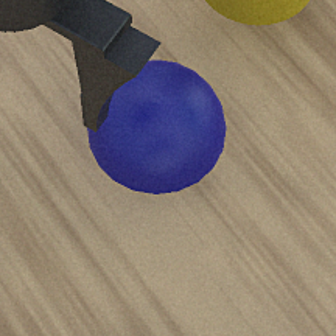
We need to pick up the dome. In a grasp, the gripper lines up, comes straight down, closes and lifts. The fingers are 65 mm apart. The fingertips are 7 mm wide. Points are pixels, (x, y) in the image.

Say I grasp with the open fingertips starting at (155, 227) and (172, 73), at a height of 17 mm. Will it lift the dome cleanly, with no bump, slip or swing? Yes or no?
No
